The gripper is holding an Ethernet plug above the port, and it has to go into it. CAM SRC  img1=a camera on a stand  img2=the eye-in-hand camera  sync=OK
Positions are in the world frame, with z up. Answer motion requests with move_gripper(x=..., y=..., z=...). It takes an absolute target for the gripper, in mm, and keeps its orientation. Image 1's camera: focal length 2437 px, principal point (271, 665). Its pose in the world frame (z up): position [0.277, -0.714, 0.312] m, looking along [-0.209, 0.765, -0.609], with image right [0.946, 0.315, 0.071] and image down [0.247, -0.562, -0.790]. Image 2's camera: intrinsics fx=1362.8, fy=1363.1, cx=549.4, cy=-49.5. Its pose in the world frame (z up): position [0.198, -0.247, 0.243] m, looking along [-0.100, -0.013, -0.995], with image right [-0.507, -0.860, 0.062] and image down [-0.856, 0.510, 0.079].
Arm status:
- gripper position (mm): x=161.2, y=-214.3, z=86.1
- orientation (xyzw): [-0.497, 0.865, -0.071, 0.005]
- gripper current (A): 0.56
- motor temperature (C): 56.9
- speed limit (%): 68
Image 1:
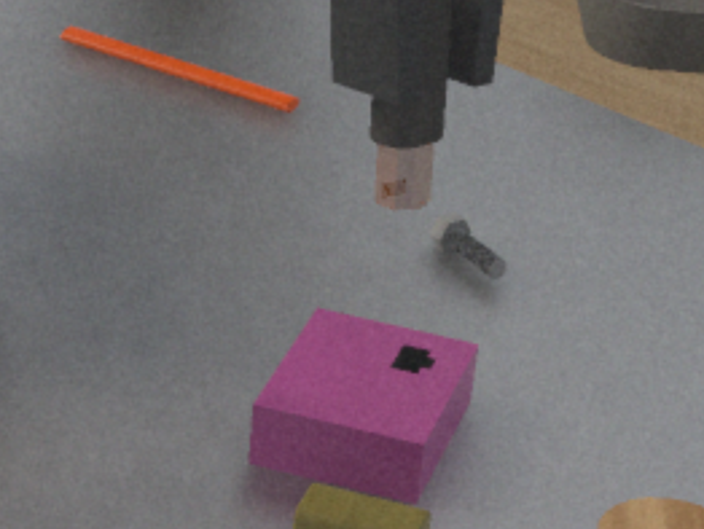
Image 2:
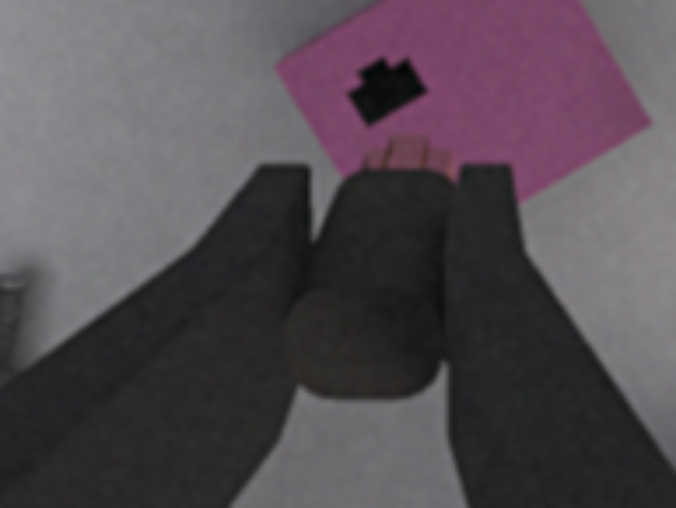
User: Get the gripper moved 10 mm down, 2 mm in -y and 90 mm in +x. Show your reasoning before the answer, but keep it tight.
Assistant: Now at x=161.2, y=-214.3, z=86.1
Move by x=90.0, y=-2.0, z=-10.0
x: 161.2 + 90.0 = 251.2
y: -214.3 - 2.0 = -216.3
z: 86.1 - 10.0 = 76.1
Answer: move_gripper(x=251.2, y=-216.3, z=76.1)
